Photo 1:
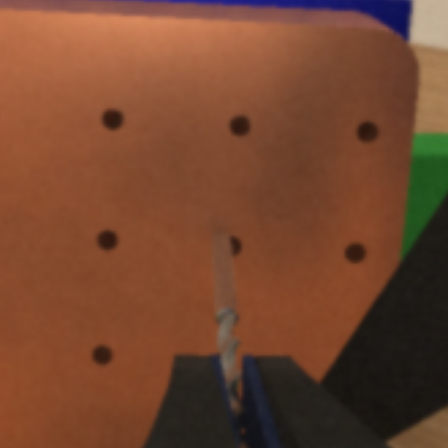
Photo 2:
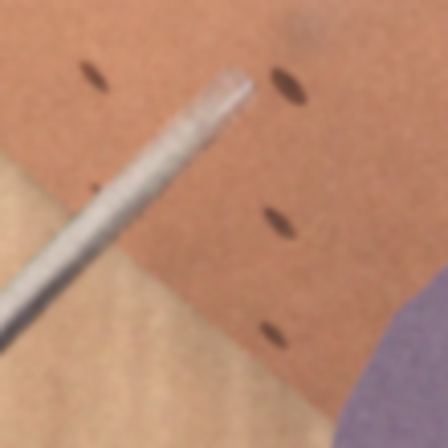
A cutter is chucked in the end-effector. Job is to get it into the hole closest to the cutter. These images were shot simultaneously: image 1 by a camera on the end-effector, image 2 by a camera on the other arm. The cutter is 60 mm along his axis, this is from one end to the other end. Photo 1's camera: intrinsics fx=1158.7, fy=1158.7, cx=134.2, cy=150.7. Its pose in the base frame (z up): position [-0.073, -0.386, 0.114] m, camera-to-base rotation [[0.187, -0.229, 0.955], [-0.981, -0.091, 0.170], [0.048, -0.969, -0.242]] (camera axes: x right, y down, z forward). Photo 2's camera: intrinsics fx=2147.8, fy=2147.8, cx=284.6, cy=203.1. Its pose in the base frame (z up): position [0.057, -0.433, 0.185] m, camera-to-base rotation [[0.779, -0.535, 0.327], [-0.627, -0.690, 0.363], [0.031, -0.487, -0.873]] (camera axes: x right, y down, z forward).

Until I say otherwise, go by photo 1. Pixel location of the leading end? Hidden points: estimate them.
x=221, y=240
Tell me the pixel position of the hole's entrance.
x=231, y=246
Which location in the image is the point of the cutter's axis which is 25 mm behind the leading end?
x=226, y=313
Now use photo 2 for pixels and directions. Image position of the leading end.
x=244, y=79
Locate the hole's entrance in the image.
x=288, y=87
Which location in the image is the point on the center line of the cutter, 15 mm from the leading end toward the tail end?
x=99, y=224
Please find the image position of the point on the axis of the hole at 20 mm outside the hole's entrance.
x=97, y=266
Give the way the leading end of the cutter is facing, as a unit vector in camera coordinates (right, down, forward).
[0.67, -0.69, 0.27]
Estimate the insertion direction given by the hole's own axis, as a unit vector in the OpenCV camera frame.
[0.66, -0.64, 0.38]
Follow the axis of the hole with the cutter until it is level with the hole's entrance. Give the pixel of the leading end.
x=268, y=57
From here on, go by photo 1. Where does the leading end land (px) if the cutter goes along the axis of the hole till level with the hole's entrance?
x=220, y=235
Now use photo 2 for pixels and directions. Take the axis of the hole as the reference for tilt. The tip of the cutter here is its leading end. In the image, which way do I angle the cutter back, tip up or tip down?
Tip down
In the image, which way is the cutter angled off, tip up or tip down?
Tip up
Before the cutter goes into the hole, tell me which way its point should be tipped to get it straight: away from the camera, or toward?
Away
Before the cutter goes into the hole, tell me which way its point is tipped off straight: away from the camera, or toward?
Toward
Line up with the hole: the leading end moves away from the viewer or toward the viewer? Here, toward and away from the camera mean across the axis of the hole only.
Away
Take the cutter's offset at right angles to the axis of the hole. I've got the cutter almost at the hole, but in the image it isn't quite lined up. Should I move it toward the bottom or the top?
bottom
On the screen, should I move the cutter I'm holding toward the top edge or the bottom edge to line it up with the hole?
bottom
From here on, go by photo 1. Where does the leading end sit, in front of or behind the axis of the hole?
In front
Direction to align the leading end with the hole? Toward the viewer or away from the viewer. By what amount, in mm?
2.3 mm away
